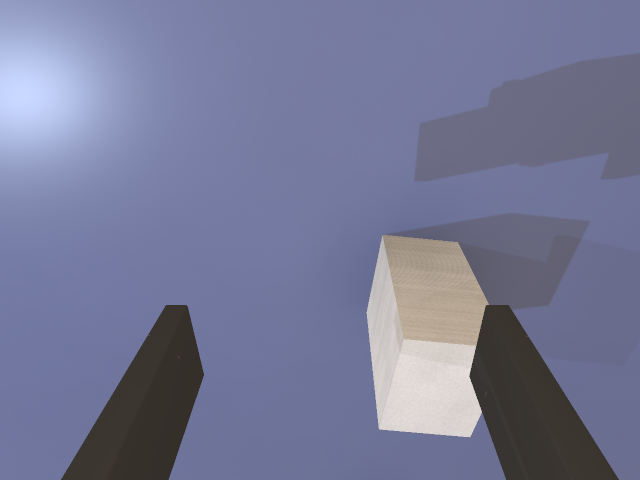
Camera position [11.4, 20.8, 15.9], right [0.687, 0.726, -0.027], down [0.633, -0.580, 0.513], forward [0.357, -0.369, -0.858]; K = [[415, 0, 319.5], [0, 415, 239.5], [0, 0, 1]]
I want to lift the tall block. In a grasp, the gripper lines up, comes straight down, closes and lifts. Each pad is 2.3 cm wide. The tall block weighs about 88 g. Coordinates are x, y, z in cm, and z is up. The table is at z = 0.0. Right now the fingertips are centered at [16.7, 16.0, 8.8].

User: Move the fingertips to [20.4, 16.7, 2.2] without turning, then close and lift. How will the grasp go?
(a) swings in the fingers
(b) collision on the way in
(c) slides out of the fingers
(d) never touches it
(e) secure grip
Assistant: e

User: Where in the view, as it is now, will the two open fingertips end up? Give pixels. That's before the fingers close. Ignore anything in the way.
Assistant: [326, 266] and [493, 265]

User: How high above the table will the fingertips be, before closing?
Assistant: 2.2 cm

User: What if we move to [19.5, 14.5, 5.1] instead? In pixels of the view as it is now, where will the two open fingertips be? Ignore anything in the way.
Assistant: [264, 332] and [453, 332]

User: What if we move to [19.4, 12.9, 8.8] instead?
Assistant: [206, 446] and [436, 449]
